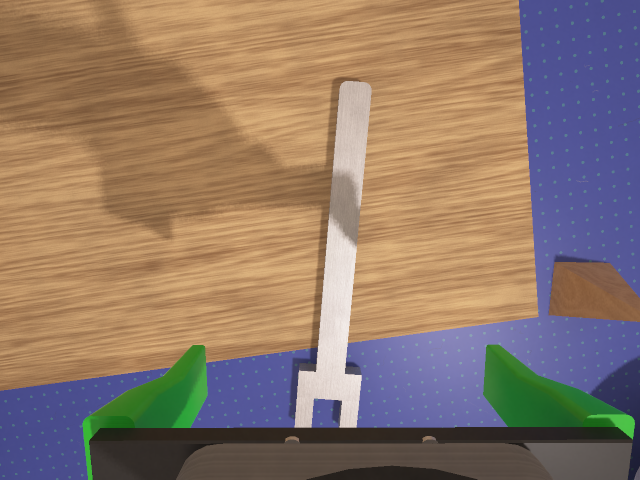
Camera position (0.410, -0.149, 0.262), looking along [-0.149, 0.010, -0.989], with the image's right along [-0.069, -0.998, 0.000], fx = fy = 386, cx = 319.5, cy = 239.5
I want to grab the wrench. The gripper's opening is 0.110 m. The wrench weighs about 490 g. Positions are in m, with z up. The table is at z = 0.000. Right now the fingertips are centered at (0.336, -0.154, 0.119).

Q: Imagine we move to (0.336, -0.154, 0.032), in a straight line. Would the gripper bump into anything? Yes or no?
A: No
